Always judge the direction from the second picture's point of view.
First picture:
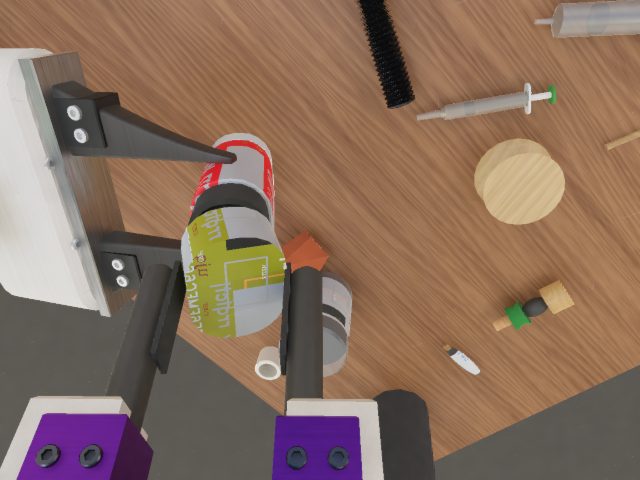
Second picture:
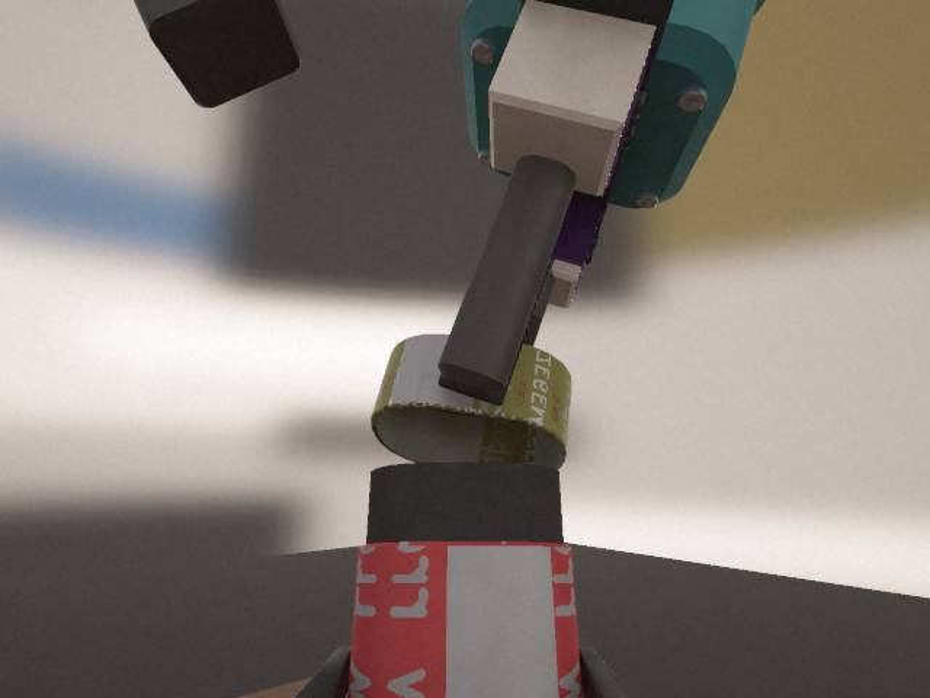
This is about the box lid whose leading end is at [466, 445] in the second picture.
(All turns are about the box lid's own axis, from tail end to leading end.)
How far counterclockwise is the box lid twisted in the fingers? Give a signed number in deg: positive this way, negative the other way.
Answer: 2
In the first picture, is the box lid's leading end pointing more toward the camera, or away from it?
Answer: Away
